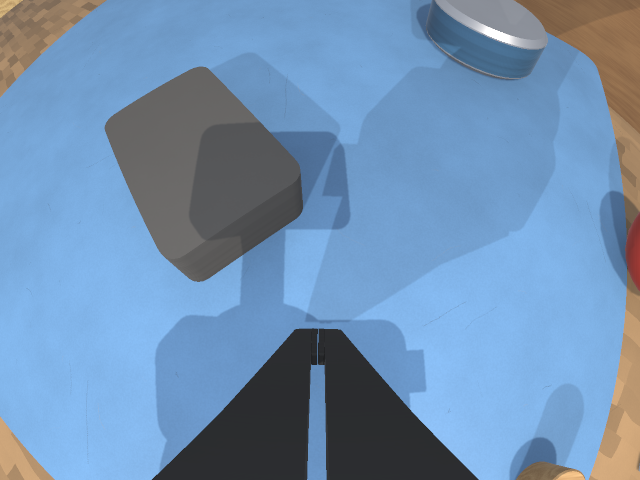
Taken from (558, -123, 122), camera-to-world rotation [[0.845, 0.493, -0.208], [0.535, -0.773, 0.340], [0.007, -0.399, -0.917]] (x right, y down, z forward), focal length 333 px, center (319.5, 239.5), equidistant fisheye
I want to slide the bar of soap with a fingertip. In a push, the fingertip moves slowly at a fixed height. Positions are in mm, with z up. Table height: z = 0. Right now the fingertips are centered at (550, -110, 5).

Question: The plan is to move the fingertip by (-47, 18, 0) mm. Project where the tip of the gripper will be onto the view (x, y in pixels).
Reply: (241, 228)

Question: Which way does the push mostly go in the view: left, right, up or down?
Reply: up

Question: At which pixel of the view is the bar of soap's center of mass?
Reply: (194, 160)

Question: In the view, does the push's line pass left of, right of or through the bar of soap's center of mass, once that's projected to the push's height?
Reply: Through it

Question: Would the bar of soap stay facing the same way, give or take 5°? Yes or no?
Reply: Yes
